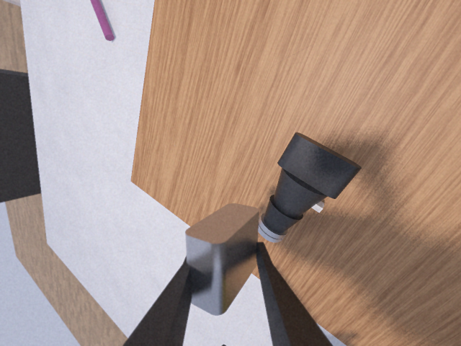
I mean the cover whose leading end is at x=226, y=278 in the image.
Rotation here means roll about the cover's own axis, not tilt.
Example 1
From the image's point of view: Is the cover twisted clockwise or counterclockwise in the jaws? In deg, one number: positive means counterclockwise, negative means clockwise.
-30
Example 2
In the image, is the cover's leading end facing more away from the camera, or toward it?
Away
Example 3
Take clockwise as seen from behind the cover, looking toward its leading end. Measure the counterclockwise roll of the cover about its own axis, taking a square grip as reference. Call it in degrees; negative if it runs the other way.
-30
